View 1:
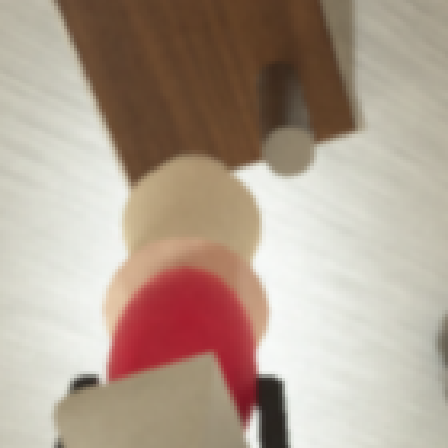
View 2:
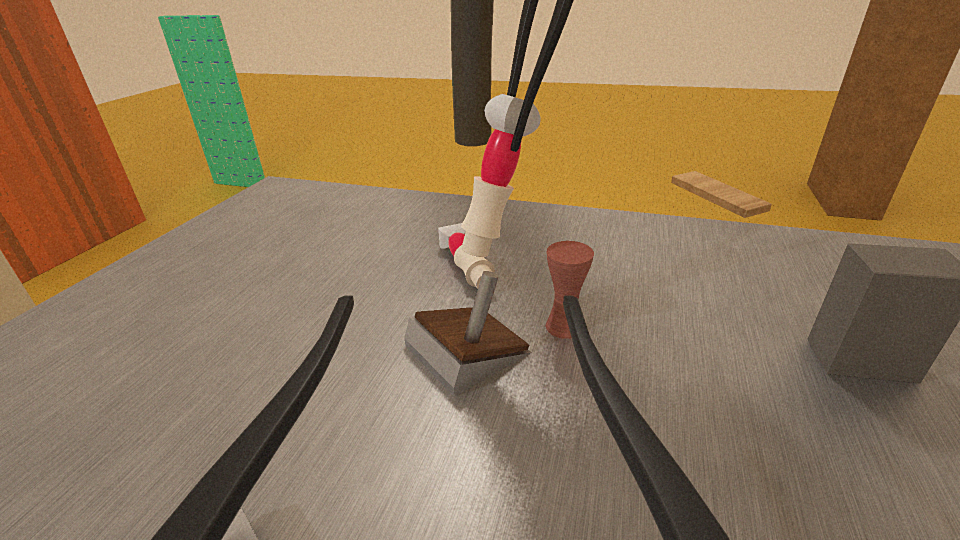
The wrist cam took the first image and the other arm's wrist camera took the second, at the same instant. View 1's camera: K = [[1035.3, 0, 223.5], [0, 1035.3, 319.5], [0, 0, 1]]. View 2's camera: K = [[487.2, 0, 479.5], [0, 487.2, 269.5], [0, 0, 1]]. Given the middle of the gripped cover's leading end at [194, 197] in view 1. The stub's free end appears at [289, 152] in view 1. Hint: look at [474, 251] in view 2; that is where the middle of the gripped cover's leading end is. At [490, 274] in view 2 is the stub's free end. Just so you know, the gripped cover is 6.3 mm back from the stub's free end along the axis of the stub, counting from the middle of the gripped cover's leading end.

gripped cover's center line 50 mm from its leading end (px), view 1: [184, 343]
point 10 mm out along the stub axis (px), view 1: [292, 173]
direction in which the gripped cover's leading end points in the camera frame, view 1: [0.00, -0.49, 0.87]
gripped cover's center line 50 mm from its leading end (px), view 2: [497, 168]
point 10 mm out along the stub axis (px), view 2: [495, 258]
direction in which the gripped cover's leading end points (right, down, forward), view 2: [-0.26, 0.91, 0.31]
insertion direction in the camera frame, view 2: [-0.26, 0.91, 0.31]
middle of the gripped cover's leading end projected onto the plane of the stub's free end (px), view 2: [471, 261]
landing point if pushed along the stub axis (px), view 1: [194, 184]
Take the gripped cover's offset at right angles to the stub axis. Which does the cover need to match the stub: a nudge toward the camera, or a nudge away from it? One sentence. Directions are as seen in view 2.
It needs a nudge toward the camera.
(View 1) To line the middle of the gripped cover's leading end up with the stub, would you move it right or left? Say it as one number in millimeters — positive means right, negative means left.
17
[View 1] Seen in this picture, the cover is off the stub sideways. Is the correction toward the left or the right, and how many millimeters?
Toward the right, 17 mm
